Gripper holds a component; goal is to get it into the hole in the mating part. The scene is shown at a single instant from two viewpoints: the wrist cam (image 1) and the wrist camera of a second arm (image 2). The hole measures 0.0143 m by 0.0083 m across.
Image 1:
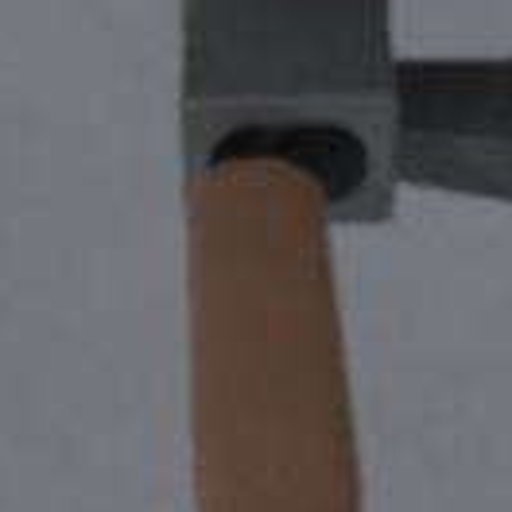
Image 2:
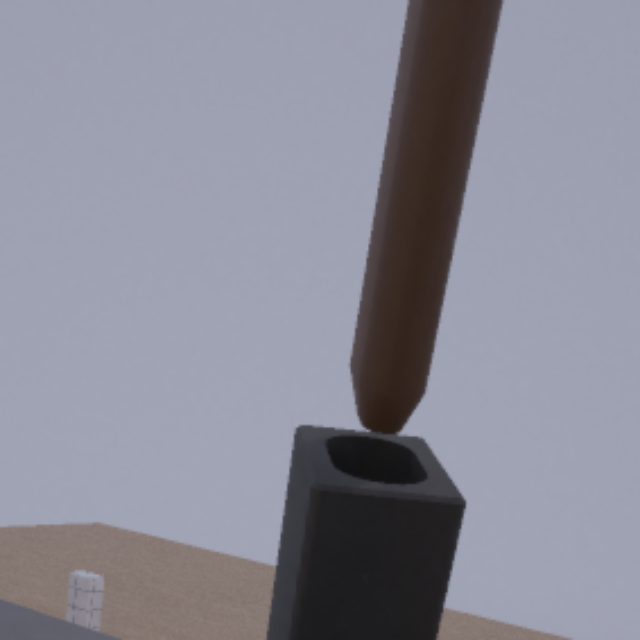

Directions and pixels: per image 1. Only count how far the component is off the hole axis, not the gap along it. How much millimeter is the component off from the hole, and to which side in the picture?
3.1 mm to the left
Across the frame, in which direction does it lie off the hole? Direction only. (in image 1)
left
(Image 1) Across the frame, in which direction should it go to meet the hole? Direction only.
right
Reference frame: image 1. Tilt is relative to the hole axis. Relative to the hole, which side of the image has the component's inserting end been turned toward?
Left
